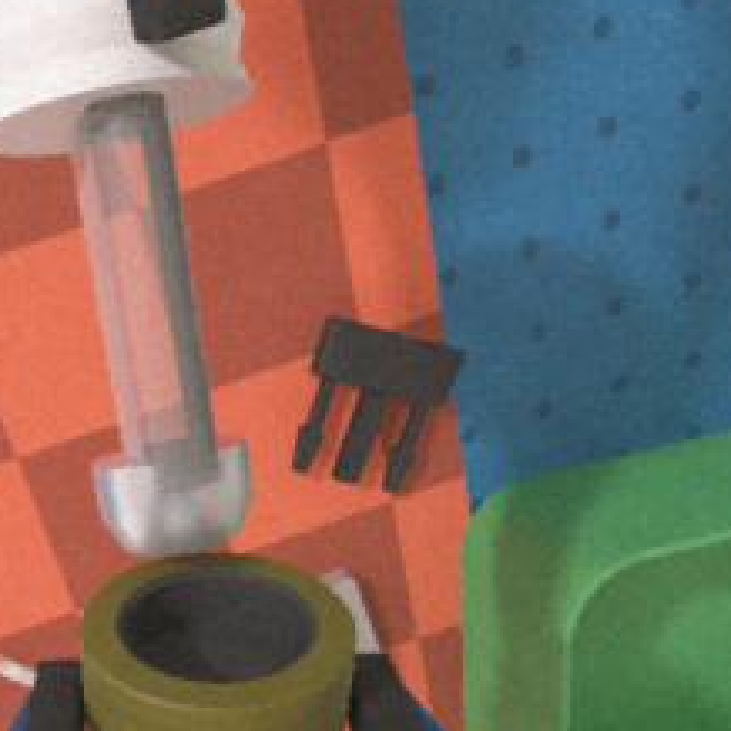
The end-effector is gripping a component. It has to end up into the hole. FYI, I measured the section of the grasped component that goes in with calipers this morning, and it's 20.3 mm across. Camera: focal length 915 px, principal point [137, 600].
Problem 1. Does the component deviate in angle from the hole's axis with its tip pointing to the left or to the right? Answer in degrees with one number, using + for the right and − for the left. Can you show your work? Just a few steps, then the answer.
Tip at [182, 537]
50 mm back along its center line: [114, 126]
If it were straight, that would be at [181, 113]
The difference has a component of 73.8 px to the left
At about 9.1 px/mm, that's 73.8 / 9.1 = 8.1 mm
Its tail end leans asin(8.1 / 50) = 9° that way, so its tip points to the right
Final answer: +9
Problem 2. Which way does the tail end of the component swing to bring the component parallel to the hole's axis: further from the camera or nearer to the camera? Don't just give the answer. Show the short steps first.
If it were straight, the component would be seen about 60° from end-on
It's seen about 77° from end-on
Its tail end leans 77 - 60 = 17° further from the camera, so its tip points nearer to the camera
Final answer: Nearer
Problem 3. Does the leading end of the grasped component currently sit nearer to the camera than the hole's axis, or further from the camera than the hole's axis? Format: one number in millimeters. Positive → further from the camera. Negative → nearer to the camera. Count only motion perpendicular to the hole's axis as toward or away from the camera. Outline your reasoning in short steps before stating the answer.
Tip at [182, 537], hole at [216, 620]
Gap along the axis ≈ 5.0 mm
Pushed straight in, it lands at [182, 569]
Its miss has a component of 50.0 px further from the camera
Scale that way ≈ 4.21 px/mm
Offset = 50.0 / 4.21 = 11.9 mm
Final answer: +11.9
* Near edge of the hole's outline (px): [217, 678]
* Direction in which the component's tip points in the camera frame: [0.17, 0.94, 0.29]
